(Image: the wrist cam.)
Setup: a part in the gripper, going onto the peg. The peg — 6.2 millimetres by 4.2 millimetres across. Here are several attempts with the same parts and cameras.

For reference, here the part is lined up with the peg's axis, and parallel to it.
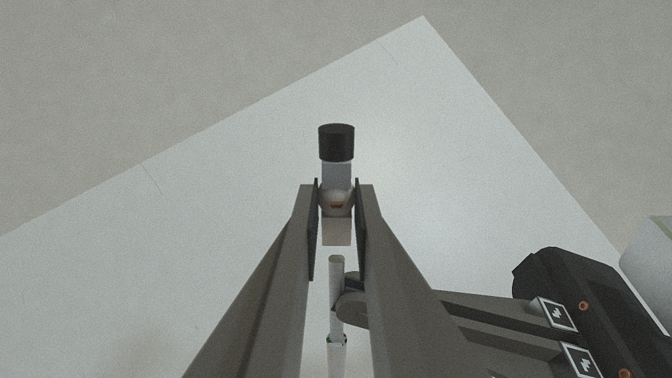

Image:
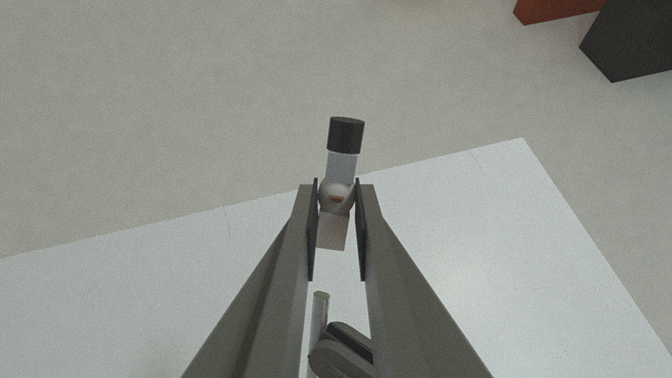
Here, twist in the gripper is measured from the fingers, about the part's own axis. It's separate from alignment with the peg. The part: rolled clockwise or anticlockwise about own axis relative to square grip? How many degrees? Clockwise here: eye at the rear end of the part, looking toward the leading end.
Clockwise, 3 degrees
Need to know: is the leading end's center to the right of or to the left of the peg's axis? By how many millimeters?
Right, 1 mm
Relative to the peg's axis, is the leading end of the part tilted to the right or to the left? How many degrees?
Left, 2 degrees
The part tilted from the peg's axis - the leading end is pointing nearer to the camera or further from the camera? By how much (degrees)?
Further, 2 degrees
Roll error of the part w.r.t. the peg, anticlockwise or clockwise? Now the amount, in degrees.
Anticlockwise, 17 degrees
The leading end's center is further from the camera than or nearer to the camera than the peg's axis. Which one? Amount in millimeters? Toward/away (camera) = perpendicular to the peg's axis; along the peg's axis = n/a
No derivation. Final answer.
Further, 3 mm

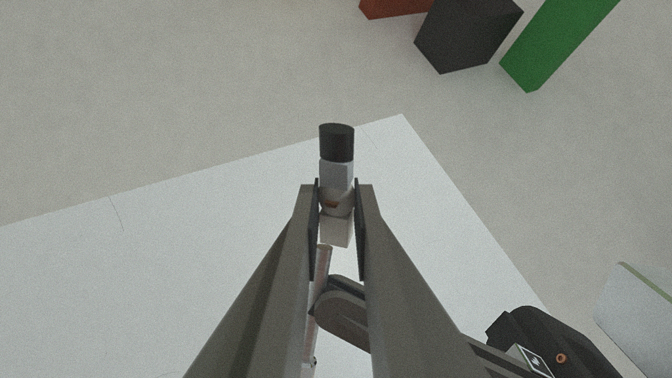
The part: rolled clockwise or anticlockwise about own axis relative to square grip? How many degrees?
Clockwise, 17 degrees
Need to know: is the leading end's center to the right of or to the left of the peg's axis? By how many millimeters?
Right, 4 mm
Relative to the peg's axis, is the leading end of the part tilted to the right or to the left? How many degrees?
Right, 8 degrees
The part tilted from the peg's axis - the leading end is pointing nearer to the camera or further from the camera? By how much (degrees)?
Further, 17 degrees
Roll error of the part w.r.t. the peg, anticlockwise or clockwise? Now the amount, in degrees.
Clockwise, 17 degrees
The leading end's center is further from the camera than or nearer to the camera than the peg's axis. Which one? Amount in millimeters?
0 mm

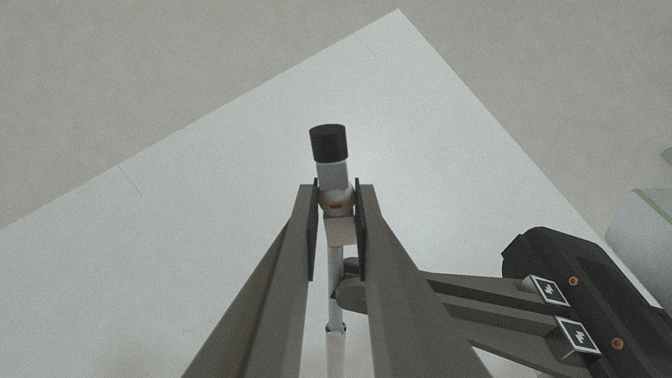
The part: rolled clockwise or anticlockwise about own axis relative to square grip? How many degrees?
0 degrees
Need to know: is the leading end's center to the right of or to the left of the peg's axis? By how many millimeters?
Right, 2 mm
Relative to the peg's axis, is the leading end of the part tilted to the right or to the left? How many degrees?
Right, 6 degrees
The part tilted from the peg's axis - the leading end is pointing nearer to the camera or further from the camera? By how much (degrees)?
0 degrees
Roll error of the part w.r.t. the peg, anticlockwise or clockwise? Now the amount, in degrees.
Clockwise, 4 degrees
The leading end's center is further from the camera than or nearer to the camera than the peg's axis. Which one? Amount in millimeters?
Nearer, 2 mm
